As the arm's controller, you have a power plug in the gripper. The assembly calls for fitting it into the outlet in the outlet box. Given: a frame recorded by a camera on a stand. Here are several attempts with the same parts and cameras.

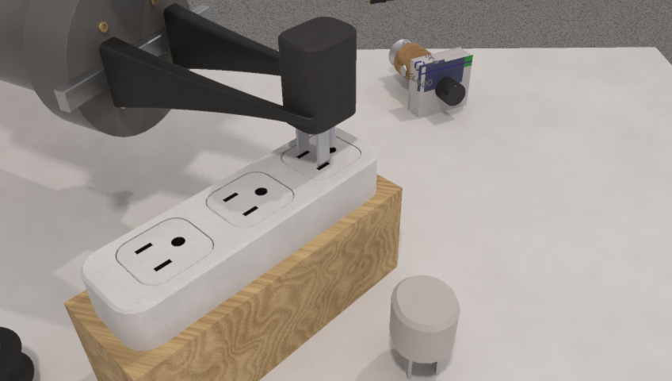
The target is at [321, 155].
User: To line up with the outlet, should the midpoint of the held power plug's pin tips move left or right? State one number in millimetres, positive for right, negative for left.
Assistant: -0.2
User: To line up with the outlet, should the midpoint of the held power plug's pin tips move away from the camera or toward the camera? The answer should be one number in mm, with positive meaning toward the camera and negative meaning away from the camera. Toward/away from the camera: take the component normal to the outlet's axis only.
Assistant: -0.2
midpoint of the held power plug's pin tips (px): [321, 150]
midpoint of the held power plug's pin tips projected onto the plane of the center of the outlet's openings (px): [321, 155]

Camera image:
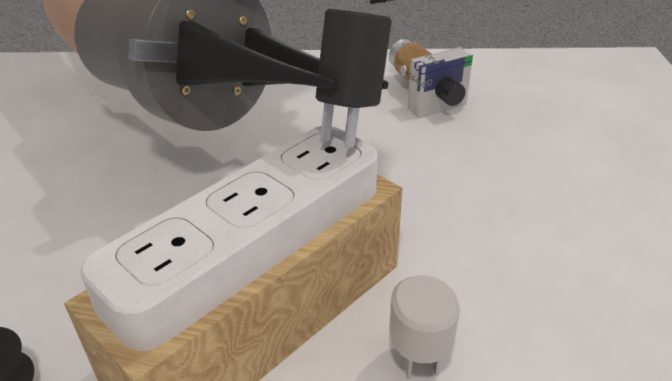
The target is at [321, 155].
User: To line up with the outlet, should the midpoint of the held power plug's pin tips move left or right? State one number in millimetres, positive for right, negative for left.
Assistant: -9.7
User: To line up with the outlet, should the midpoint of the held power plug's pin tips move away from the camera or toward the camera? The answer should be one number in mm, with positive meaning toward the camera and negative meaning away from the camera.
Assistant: 3.1
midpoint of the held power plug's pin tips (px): [342, 143]
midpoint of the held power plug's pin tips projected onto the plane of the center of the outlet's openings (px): [342, 150]

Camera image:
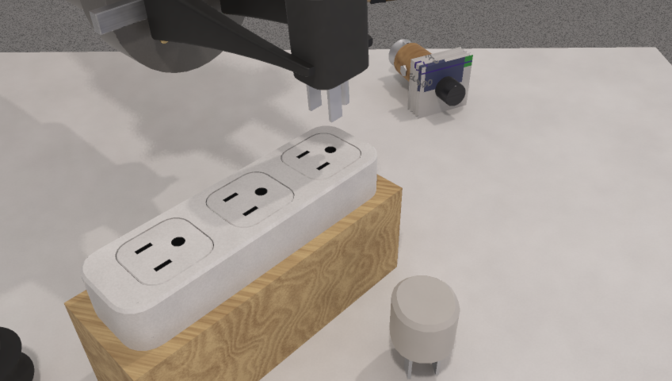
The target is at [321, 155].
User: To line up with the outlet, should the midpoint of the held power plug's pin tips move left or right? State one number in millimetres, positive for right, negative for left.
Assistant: -6.2
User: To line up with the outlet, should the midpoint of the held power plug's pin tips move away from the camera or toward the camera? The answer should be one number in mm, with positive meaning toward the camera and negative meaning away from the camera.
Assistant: 2.3
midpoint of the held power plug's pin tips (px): [334, 108]
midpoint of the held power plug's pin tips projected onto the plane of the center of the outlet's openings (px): [335, 151]

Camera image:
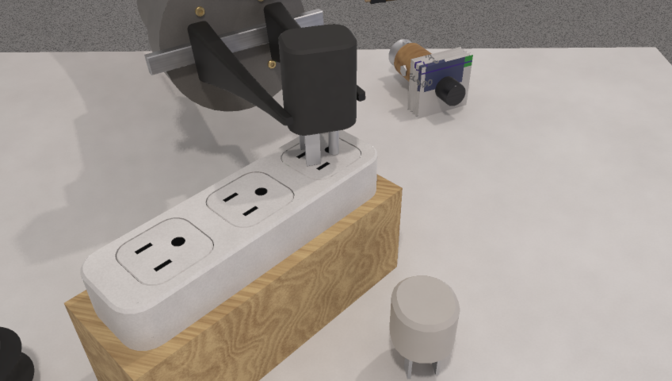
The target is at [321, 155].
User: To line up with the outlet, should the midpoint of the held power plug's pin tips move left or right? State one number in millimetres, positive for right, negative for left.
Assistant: 0.0
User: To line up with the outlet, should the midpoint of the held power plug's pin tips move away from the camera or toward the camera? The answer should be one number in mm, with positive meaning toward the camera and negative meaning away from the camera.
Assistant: 0.3
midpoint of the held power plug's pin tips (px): [321, 154]
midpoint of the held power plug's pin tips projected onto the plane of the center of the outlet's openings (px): [321, 154]

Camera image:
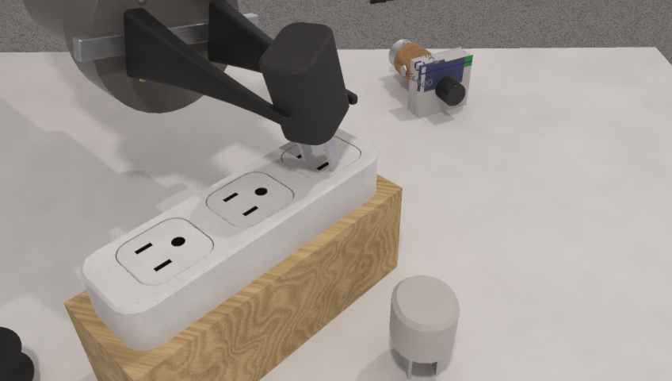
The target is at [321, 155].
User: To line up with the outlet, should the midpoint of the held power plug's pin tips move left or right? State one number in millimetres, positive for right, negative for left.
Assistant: -2.1
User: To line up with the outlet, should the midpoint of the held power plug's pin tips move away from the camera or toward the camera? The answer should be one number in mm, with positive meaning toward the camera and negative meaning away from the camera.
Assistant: -4.6
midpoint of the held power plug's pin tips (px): [325, 151]
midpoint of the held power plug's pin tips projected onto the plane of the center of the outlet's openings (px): [326, 161]

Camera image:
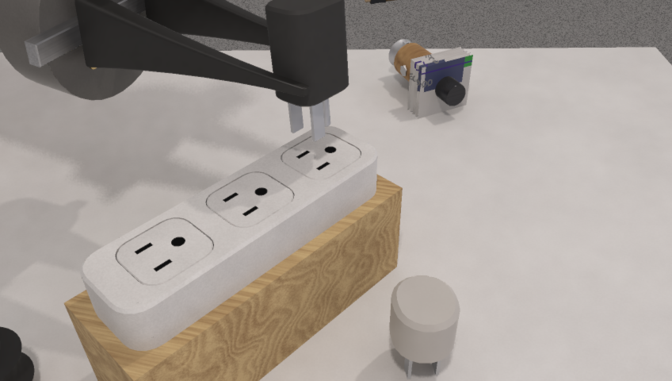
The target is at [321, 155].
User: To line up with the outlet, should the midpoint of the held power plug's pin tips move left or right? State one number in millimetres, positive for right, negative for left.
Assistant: 1.8
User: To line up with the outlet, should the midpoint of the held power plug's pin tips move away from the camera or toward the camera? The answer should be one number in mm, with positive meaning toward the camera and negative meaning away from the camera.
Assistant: -0.8
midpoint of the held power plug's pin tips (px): [316, 130]
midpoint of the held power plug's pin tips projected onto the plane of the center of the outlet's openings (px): [317, 156]

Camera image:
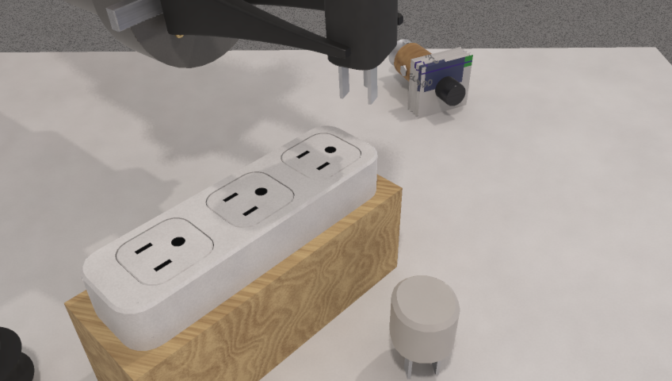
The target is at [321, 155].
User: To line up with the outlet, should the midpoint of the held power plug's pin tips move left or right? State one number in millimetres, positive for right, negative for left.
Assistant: -18.6
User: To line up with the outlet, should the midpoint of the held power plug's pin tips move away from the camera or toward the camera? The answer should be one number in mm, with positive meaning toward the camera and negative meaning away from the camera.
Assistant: 2.4
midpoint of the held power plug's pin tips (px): [363, 92]
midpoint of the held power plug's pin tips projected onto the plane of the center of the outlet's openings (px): [362, 151]

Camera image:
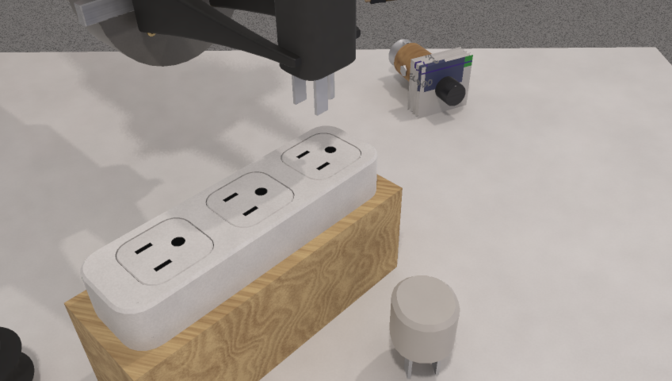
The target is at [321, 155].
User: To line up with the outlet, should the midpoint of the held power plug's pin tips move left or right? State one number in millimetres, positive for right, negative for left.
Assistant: 0.0
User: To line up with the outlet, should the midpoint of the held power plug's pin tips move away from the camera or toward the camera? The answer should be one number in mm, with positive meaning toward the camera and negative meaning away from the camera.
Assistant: 0.0
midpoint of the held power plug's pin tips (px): [319, 102]
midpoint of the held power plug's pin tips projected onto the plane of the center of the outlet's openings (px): [321, 155]
